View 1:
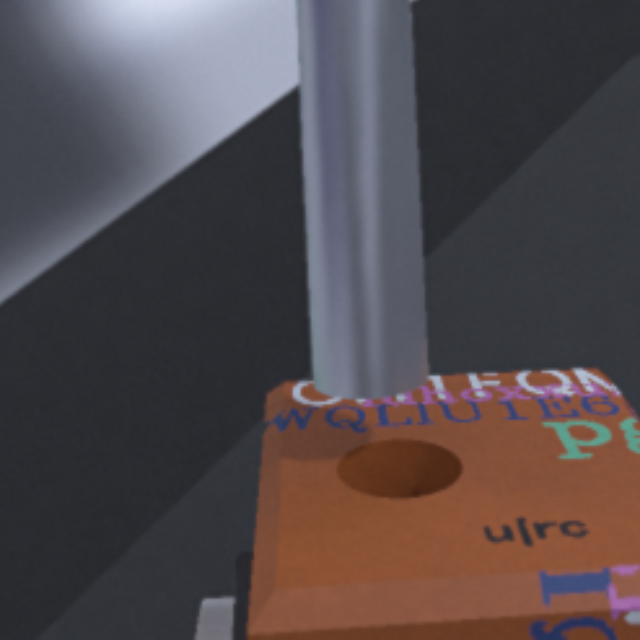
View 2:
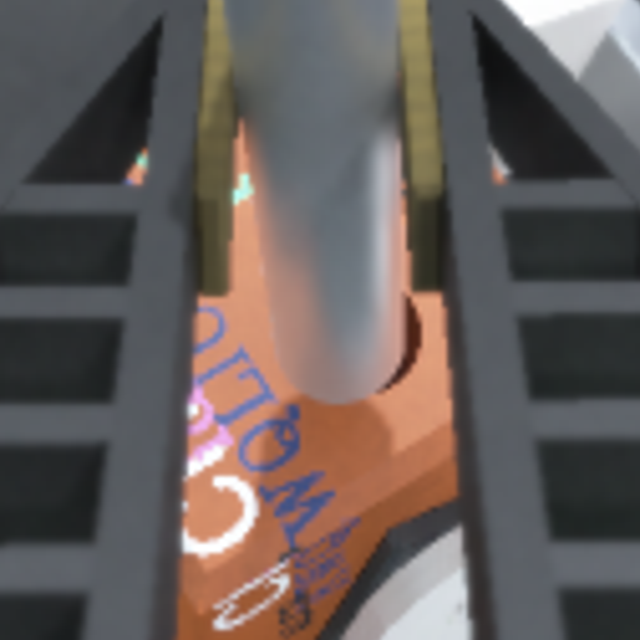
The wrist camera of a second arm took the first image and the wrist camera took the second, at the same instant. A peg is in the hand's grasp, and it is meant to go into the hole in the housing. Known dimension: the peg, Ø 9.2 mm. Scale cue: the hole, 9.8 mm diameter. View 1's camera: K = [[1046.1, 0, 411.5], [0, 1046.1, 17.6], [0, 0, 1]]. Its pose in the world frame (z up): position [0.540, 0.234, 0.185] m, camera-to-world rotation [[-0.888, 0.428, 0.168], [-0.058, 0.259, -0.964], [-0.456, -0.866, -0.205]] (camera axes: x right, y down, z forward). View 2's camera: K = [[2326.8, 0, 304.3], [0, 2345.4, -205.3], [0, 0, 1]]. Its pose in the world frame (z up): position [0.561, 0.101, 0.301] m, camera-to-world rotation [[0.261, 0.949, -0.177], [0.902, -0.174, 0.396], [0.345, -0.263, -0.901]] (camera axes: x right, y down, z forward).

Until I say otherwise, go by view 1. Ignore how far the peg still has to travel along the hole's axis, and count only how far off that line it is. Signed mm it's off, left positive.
2 mm

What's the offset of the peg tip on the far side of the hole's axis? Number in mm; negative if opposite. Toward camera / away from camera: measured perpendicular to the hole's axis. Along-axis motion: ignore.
3

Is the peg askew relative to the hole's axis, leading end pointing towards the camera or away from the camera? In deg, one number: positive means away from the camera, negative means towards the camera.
-3

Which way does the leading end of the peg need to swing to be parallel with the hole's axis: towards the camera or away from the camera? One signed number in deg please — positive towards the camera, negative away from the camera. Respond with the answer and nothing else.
-3
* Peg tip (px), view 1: [371, 379]
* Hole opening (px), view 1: [399, 467]
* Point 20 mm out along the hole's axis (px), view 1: [398, 211]
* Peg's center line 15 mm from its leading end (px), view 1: [362, 190]
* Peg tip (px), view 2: [338, 339]
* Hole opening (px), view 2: [355, 332]
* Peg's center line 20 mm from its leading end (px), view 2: [329, 226]
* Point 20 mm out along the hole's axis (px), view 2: [357, 205]
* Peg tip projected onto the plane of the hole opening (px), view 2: [338, 373]
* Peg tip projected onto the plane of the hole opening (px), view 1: [371, 452]
